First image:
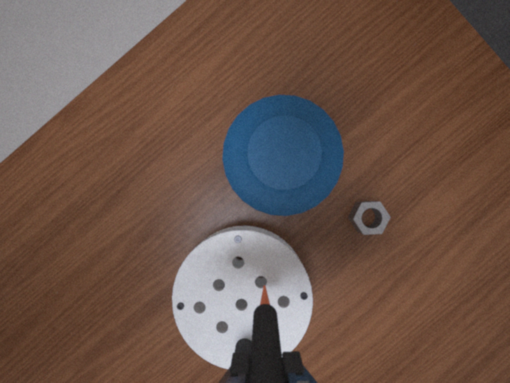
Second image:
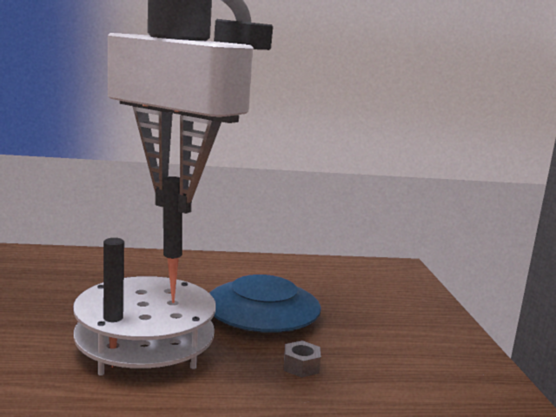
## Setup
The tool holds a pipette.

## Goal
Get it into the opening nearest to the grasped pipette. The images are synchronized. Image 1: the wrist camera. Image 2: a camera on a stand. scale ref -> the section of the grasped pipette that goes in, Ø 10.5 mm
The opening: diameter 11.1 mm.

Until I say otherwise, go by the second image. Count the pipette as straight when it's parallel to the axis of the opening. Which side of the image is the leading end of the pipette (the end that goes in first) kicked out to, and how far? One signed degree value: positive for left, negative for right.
-2.1°

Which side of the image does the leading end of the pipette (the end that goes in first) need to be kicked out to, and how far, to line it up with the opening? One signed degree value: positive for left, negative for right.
2.1°

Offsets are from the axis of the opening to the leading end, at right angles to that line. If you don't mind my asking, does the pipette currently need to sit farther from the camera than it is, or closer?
farther

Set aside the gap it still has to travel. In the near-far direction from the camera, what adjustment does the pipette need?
Move it farther from the camera.

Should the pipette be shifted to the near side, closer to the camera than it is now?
No

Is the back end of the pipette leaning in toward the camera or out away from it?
toward

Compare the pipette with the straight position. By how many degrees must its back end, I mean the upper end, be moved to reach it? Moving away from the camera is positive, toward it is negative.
+2.1°

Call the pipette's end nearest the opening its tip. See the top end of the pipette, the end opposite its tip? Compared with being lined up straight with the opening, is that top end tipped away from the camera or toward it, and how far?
Toward the camera, 2.1 degrees.
